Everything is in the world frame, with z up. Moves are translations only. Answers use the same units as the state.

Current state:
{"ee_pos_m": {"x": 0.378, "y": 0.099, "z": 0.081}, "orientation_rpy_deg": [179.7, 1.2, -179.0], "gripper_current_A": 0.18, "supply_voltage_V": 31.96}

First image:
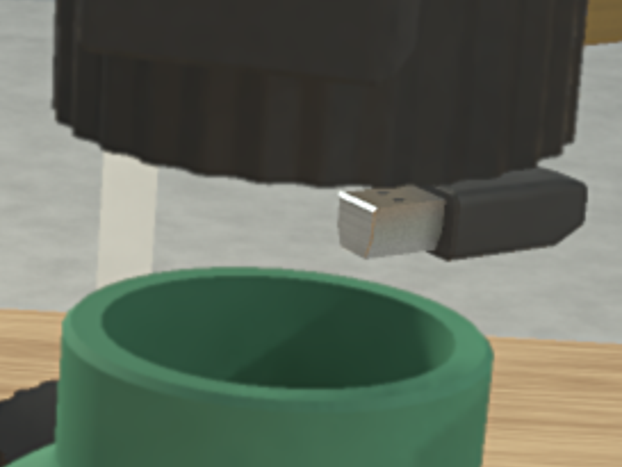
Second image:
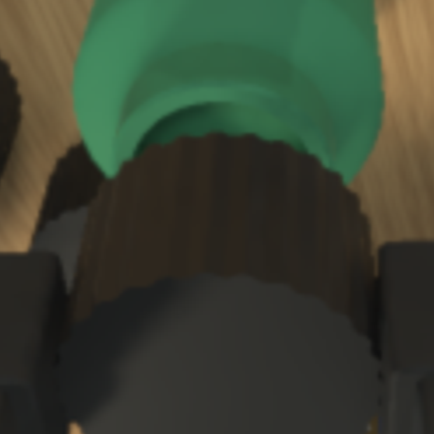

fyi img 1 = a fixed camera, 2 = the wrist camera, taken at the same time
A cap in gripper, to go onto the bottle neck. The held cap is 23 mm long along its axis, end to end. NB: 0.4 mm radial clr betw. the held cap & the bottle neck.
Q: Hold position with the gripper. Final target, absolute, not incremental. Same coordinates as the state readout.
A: {"x": 0.378, "y": 0.099, "z": 0.081}
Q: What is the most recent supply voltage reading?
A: 31.96 V
